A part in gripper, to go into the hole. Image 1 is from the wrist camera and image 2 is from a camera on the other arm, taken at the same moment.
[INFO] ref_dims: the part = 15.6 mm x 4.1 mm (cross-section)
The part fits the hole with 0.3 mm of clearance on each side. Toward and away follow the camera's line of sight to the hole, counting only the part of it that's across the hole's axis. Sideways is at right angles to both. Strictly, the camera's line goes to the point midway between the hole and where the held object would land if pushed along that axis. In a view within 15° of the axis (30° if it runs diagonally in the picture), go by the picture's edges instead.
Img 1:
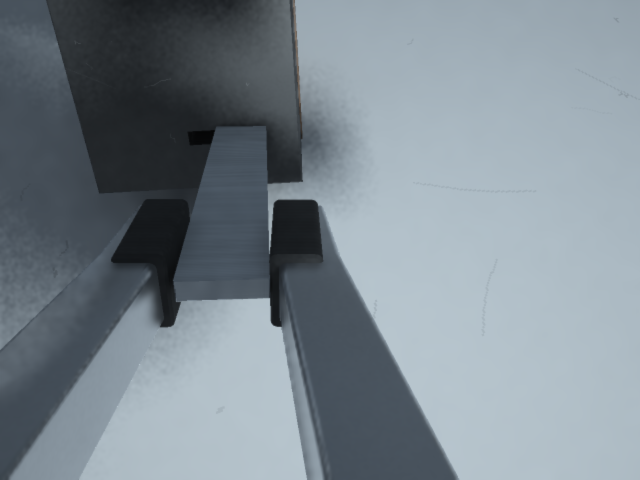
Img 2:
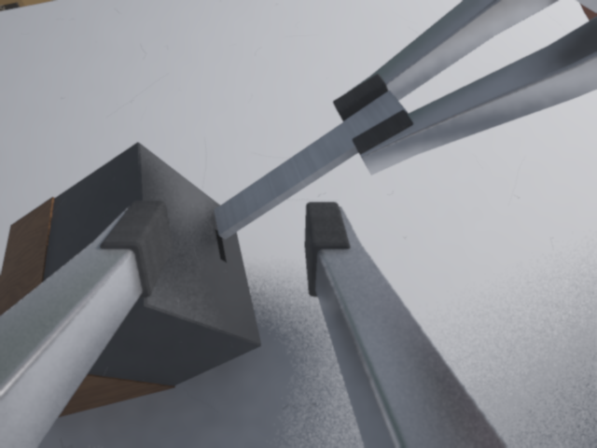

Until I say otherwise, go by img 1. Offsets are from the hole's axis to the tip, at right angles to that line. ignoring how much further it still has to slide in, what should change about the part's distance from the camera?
make it farther
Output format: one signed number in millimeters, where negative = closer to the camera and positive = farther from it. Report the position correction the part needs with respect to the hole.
5.5
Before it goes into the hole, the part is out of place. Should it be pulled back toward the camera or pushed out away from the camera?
Pushed out
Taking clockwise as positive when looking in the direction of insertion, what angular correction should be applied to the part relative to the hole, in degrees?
-4°
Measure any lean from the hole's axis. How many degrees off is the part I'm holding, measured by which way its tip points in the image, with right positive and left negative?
-2°
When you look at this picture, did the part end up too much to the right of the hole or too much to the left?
right
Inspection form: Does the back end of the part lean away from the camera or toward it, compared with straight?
The back end leans 3° toward the camera.
